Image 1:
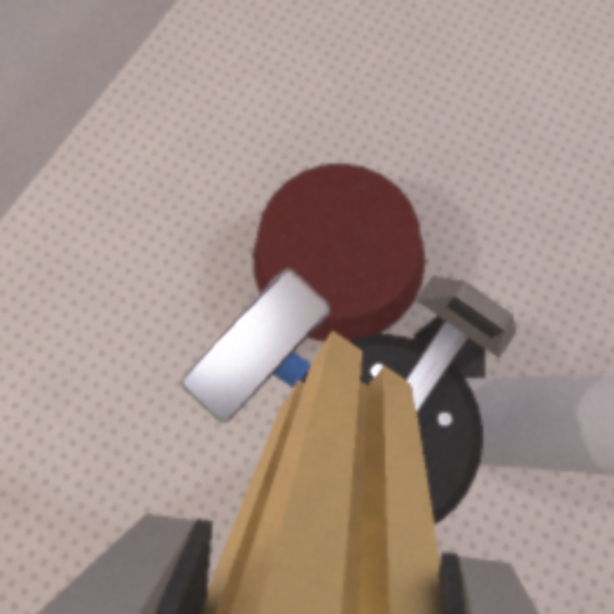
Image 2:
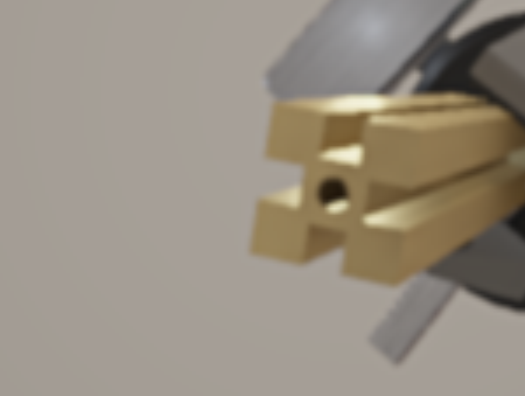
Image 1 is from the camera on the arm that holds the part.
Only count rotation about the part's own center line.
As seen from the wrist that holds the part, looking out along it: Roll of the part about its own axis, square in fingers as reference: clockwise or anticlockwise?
clockwise
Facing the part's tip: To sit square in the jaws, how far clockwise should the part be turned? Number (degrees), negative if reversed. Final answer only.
27.4
